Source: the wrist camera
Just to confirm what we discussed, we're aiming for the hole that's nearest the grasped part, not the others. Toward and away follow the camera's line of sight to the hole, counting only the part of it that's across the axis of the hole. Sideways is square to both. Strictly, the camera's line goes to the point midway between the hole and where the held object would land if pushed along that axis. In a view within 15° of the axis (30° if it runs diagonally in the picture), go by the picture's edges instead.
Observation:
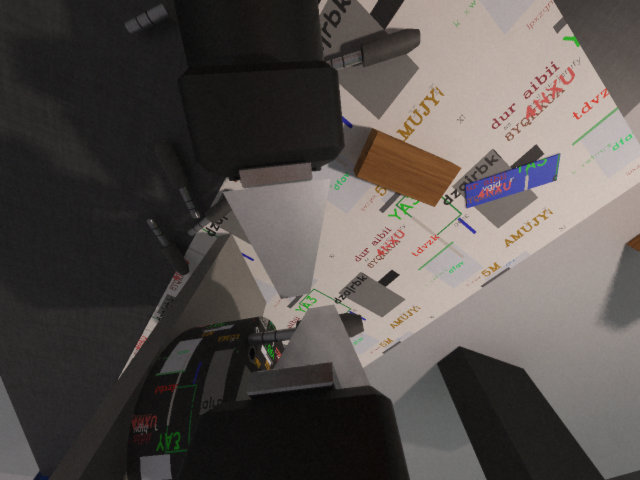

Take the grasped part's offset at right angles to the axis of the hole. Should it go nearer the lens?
No
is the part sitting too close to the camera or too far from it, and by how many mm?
too close to the camera, 4 mm
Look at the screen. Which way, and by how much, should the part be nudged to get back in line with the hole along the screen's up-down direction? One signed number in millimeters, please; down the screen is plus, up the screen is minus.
+7 mm
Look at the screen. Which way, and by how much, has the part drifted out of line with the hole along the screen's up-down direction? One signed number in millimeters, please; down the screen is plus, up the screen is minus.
-7 mm
